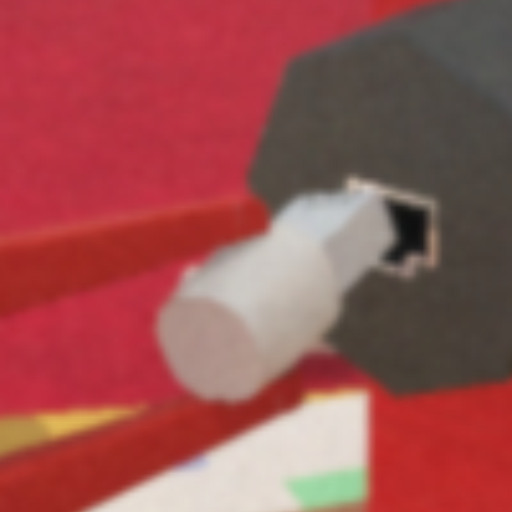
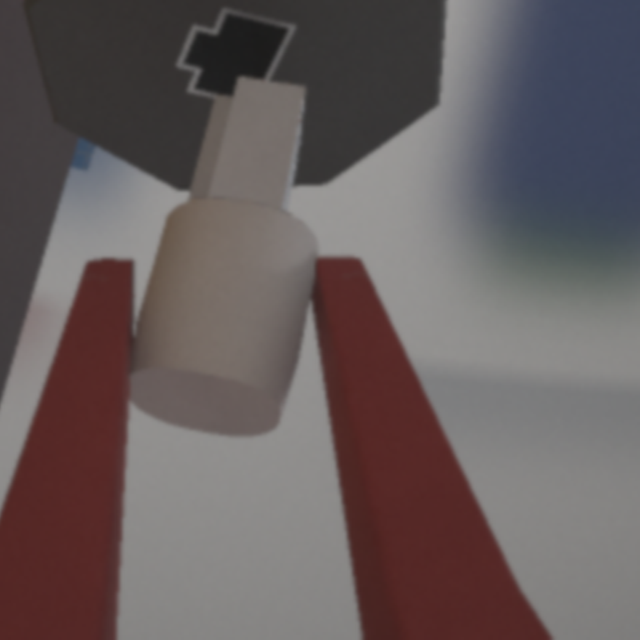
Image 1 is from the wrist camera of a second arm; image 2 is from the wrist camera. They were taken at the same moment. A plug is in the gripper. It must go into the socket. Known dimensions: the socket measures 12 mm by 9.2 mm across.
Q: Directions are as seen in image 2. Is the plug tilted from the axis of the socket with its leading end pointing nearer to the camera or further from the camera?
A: Nearer

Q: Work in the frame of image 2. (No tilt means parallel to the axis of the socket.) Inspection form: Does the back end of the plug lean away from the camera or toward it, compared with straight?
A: The back end leans 4° away from the camera.

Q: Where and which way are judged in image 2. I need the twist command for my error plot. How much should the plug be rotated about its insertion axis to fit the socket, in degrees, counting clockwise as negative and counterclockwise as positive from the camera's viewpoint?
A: -17°

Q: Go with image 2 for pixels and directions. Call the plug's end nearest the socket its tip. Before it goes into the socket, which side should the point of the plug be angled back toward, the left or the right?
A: It should be angled back toward the left.
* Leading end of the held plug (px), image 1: (348, 217)
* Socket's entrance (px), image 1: (391, 222)
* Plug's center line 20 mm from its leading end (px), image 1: (265, 297)
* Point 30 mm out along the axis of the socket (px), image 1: (239, 300)
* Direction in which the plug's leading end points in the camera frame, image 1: [0.47, -0.58, 0.67]
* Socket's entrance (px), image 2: (240, 59)
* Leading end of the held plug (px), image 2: (269, 116)
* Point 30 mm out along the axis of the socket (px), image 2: (237, 293)
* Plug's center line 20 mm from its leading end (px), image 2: (231, 284)
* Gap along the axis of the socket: 8.1 mm
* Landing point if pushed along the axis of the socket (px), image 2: (268, 61)
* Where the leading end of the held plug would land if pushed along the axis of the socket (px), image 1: (387, 198)

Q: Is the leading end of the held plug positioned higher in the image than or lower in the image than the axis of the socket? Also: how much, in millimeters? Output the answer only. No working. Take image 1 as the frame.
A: 2.8 mm higher

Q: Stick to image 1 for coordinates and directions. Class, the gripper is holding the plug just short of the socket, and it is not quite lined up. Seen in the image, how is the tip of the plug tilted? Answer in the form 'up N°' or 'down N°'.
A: up 11°

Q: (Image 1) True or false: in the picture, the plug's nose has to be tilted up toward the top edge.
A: False

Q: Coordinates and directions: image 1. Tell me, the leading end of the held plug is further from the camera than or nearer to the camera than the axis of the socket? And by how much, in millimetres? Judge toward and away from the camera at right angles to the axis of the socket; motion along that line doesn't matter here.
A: 1.2 mm nearer

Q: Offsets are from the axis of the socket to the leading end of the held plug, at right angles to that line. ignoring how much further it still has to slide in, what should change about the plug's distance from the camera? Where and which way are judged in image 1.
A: make it farther
